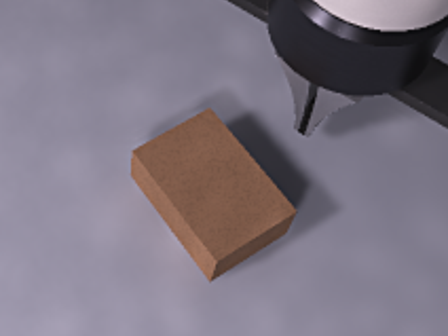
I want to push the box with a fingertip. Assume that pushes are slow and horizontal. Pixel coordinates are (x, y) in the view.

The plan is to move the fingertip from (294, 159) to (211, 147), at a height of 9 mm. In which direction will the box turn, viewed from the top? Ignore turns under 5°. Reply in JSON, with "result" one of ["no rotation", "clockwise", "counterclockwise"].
{"result": "counterclockwise"}
